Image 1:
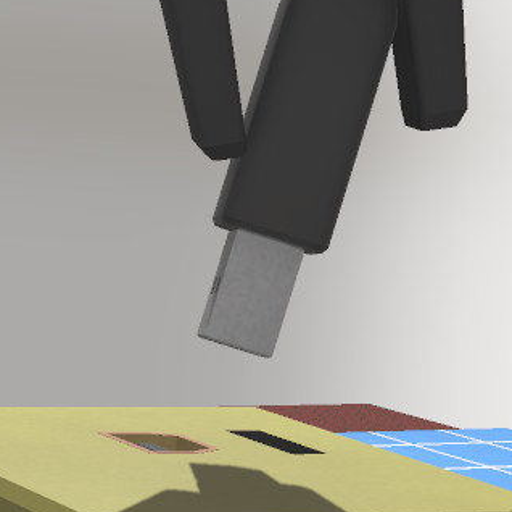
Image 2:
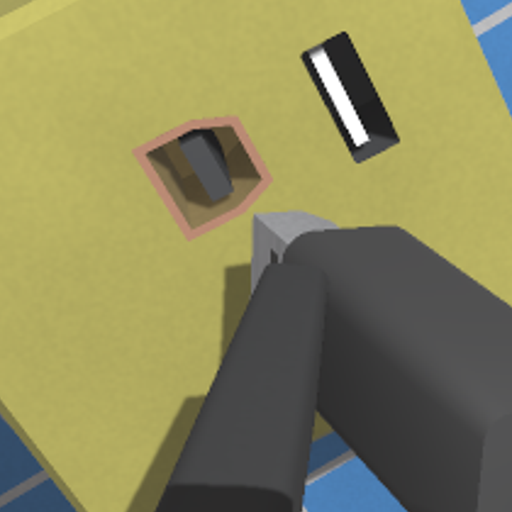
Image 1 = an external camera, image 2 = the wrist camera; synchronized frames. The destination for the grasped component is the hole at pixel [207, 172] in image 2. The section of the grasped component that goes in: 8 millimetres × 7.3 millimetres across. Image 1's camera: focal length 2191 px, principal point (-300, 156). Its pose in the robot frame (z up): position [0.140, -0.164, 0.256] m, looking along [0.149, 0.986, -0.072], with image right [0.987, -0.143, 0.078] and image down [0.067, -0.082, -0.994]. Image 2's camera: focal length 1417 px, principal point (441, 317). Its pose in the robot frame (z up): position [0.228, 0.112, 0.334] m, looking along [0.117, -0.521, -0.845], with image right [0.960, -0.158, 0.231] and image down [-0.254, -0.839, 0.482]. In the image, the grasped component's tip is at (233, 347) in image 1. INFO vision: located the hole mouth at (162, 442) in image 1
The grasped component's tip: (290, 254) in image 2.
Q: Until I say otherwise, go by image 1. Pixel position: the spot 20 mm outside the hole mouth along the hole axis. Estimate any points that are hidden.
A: (179, 257)

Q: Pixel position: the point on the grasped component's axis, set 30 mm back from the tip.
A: (317, 76)

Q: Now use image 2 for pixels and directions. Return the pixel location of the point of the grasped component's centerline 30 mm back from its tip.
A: (443, 391)

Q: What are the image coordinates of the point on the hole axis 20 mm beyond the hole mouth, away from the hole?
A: (230, 271)

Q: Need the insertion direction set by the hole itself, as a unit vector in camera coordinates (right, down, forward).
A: [-0.23, -0.48, 0.85]

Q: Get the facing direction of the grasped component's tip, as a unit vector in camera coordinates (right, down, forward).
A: [-0.44, -0.36, 0.82]

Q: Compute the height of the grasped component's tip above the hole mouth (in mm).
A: 11 mm

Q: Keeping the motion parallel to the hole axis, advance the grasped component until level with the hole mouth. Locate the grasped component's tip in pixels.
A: (273, 200)

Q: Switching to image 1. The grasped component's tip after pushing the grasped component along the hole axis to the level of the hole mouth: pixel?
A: (223, 453)

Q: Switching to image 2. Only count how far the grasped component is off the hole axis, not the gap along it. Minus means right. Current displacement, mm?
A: -5 mm

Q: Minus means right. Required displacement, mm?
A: 5 mm

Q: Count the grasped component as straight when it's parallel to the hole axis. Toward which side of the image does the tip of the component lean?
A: Left

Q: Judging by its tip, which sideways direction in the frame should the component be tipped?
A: Right

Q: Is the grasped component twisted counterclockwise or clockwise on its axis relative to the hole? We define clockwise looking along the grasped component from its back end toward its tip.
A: Clockwise

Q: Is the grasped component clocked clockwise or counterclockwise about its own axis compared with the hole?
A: Clockwise

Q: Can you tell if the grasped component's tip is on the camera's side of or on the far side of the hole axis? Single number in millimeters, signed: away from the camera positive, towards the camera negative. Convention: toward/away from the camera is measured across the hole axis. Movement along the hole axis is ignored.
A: 4

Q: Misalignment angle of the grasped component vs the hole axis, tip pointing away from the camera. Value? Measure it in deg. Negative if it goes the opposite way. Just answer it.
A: 3

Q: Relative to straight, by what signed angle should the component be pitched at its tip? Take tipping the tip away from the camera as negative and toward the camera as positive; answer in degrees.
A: +3°
